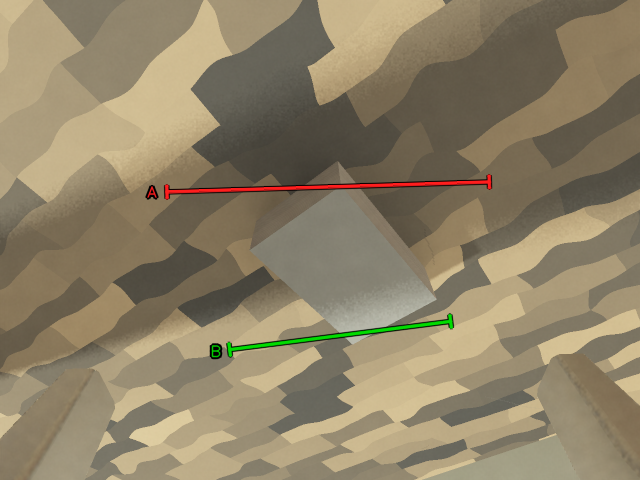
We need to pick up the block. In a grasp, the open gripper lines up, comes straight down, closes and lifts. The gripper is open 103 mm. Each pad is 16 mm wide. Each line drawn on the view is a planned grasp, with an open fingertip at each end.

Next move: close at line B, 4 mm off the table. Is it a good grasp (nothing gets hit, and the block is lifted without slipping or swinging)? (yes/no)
no
